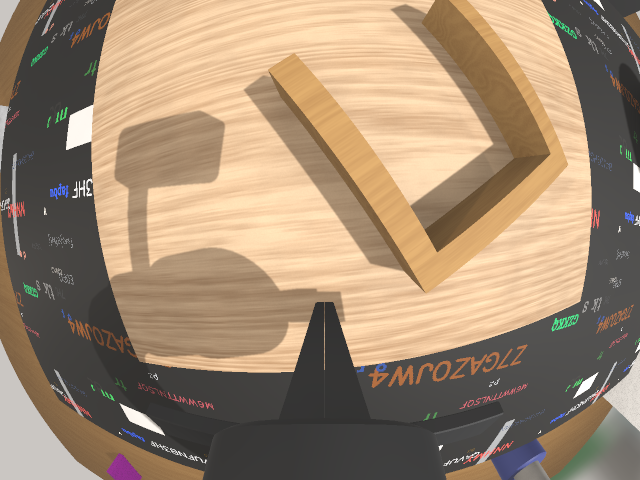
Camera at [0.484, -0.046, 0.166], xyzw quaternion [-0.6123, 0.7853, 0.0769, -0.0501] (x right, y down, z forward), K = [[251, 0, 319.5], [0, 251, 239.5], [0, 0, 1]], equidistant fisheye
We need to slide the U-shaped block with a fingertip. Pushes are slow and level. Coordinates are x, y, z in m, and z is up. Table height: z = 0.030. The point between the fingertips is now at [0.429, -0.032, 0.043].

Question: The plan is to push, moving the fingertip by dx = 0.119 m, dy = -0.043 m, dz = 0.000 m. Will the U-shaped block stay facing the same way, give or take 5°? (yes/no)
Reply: no

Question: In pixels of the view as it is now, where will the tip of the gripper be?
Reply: [349, 66]
